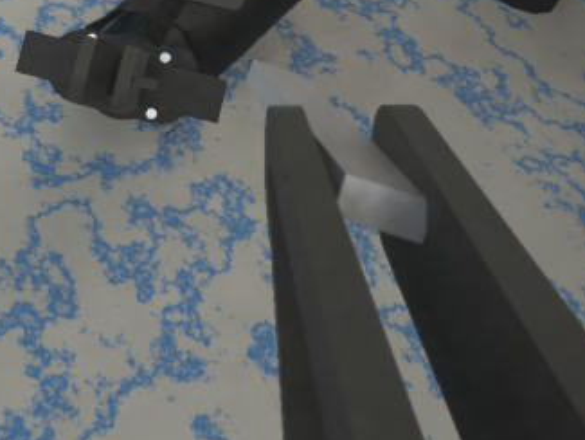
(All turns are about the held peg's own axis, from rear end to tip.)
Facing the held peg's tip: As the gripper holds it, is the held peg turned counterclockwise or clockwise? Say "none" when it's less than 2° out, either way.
Counterclockwise

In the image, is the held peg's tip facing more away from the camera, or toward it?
Away

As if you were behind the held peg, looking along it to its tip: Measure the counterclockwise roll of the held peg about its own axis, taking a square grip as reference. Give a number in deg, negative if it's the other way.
-19
